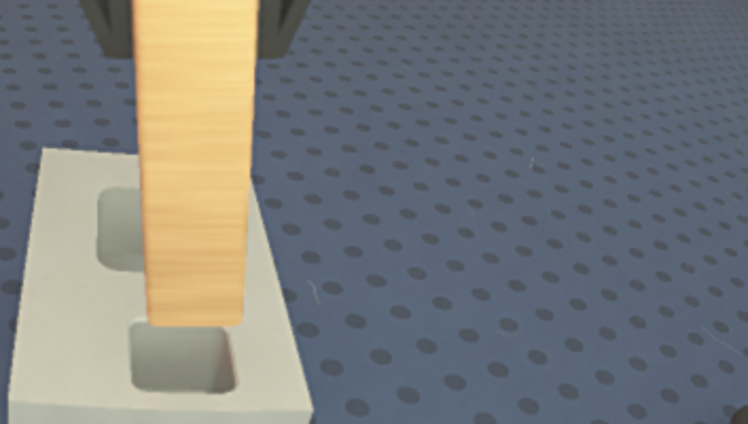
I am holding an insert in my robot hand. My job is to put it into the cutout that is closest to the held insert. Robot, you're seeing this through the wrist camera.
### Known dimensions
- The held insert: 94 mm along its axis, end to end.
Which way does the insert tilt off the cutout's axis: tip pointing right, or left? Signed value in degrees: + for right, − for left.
7
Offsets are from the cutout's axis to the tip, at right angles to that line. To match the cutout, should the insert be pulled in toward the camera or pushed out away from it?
Pulled in
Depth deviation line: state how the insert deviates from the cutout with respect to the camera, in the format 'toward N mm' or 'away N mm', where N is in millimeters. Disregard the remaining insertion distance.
away 4 mm
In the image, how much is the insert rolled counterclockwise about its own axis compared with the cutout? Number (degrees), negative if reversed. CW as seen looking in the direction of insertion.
-5
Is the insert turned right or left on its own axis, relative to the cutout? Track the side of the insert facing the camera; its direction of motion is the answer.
Left
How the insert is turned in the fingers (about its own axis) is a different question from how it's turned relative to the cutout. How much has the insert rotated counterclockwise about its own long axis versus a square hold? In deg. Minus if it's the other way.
0
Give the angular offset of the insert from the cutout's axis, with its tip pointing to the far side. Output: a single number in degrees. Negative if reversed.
5
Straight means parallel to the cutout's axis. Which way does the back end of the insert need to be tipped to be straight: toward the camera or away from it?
The back end needs to be tipped away from the camera.
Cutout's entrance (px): (181, 354)
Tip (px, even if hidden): (194, 296)
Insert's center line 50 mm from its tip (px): (194, 114)
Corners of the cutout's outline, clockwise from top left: (129, 318), (225, 322), (238, 391), (131, 389)
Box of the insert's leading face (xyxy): [151, 268, 238, 325]
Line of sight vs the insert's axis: 45 deg
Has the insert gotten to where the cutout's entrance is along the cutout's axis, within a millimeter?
No
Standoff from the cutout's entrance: 16 mm
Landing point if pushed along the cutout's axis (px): (186, 343)
